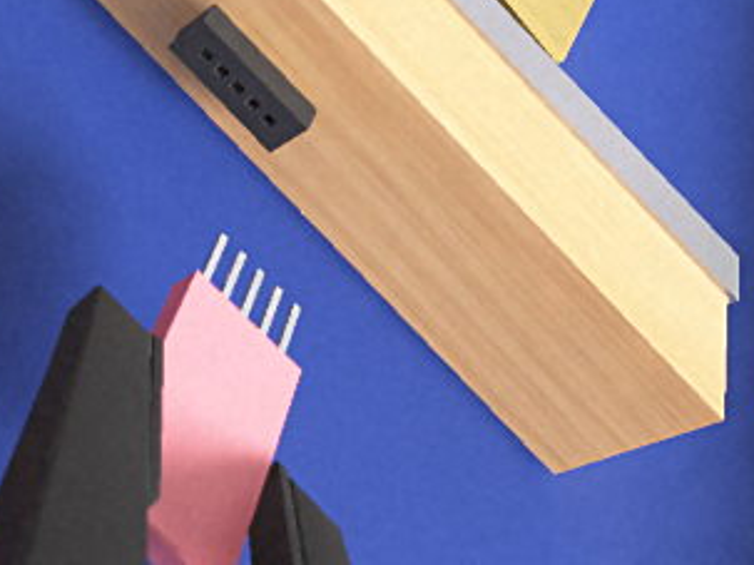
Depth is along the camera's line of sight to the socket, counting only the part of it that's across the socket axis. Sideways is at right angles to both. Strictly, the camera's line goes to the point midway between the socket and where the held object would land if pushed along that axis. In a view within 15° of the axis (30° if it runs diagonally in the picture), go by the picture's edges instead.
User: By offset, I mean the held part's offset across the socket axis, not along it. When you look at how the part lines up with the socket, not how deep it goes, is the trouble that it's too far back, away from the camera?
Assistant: Yes
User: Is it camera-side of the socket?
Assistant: No.
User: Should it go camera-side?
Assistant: Yes.
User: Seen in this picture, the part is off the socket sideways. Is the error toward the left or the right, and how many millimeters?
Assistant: Toward the right, 11.0 mm
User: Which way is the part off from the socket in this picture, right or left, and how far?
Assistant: Right, 11.0 mm
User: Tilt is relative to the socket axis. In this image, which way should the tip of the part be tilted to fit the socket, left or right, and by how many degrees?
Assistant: Right, 3 degrees
